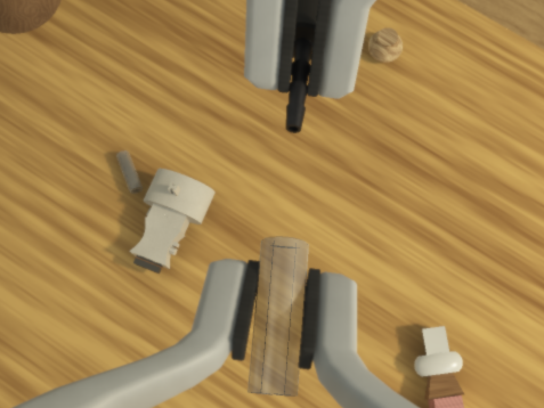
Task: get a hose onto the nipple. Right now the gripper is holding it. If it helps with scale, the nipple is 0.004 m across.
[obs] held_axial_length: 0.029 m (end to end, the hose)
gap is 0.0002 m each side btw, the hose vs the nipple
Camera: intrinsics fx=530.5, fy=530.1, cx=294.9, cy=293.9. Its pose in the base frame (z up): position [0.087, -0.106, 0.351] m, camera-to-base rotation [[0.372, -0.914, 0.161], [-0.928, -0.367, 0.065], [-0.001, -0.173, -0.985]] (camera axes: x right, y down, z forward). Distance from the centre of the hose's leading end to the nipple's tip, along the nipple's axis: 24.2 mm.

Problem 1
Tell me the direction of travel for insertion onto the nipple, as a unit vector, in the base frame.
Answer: [0.96, 0.27, -0.07]
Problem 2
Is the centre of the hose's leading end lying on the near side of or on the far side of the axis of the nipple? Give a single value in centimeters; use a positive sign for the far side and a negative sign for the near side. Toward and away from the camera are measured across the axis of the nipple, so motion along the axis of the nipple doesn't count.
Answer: 0.00
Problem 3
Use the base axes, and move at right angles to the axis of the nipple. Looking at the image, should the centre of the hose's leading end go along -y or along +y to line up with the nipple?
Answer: +y
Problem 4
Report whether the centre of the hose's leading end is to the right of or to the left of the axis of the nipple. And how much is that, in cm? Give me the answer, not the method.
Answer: 0.11 cm right
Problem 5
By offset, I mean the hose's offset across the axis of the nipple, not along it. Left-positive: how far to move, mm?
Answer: 1.1 mm
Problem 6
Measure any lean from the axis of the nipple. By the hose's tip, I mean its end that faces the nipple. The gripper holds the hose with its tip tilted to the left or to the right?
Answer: The tip is tilted to the left.
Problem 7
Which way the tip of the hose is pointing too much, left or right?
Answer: It points too much to the left.
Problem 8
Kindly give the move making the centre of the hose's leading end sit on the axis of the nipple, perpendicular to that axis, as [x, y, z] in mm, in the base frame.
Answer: [-0.3, 1.0, 0.1]
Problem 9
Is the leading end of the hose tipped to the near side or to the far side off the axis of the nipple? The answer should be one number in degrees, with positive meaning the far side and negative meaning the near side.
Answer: -4
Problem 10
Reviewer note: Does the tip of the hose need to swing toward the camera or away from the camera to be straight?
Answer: The tip needs to swing 4° away from the camera.
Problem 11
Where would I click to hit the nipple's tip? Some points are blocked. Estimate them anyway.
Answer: [293, 128]
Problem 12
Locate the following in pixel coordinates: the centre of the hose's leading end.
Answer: [285, 242]
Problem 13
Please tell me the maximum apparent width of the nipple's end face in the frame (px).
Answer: 15
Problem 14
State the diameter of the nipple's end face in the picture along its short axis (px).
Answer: 8
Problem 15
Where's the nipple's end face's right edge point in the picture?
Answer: [301, 130]
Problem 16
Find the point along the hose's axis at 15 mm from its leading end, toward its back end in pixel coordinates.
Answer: [278, 320]
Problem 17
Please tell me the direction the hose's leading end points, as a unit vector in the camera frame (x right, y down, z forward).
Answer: [0.08, -0.98, 0.16]
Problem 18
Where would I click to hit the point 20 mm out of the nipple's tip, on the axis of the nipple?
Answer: [282, 221]
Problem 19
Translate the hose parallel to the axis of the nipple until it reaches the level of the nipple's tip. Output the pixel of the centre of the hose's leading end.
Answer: [298, 129]
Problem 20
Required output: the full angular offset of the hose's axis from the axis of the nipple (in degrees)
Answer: 5
